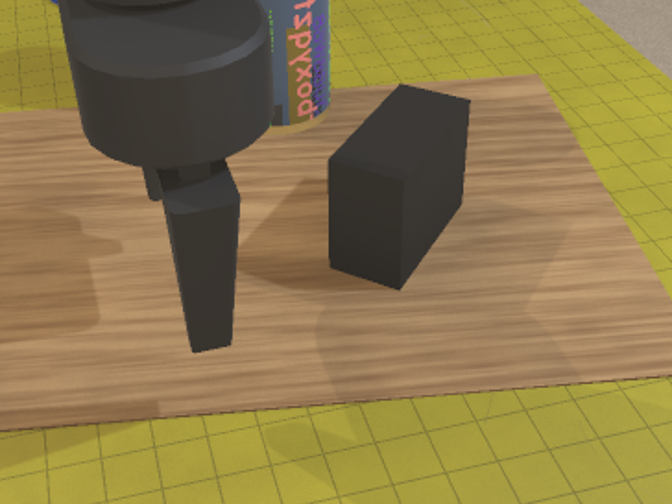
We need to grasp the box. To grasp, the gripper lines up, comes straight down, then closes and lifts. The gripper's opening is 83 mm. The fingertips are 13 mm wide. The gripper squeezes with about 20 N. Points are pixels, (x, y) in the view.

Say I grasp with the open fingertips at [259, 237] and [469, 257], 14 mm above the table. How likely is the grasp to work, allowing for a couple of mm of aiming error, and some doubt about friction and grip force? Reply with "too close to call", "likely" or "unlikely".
too close to call
